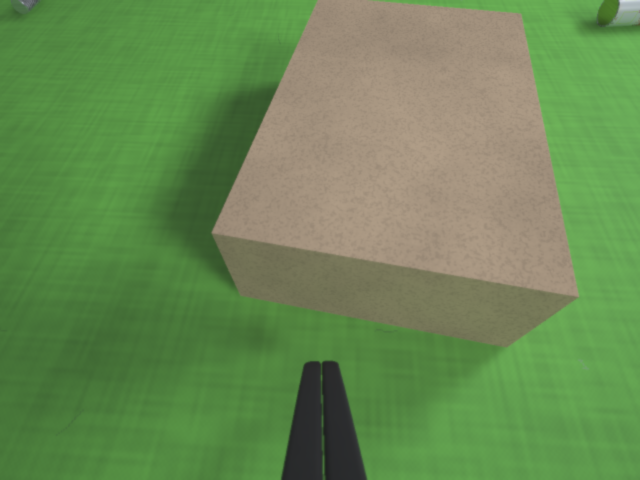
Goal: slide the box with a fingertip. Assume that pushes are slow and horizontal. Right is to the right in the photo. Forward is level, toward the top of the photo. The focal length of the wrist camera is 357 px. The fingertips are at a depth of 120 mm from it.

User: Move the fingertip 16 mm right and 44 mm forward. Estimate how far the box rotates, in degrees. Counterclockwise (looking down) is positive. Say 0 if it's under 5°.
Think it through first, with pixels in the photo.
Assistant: The push goes from [321, 367] to [360, 254].
In the photo, it goes mostly up.
The center of mass is at [395, 139]. Projected to the push's height, it's at [394, 144].
The push's line passes through the center of mass.
Pushing up, through the center of mass, slides it with almost no turn.
Answer: 0

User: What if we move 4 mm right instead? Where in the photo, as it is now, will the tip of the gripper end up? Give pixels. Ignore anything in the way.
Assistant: [333, 367]

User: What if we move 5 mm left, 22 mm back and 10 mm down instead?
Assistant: [305, 446]

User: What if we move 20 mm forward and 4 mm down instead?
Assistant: [321, 316]
